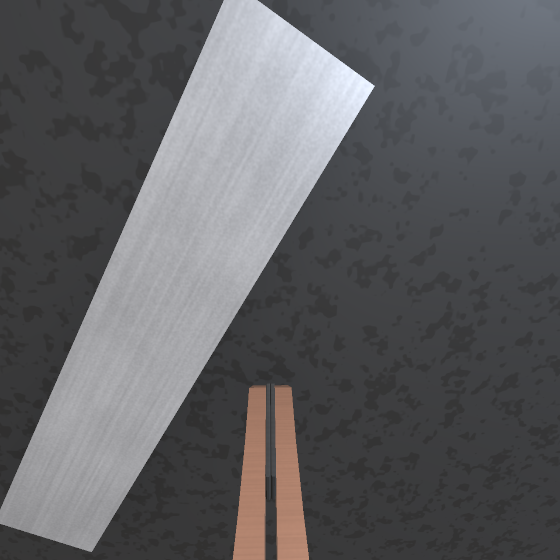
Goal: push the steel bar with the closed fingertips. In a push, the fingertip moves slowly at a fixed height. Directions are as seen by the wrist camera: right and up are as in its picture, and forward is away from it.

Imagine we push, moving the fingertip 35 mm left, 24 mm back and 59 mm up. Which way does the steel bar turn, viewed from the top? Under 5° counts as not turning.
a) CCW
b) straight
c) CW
a
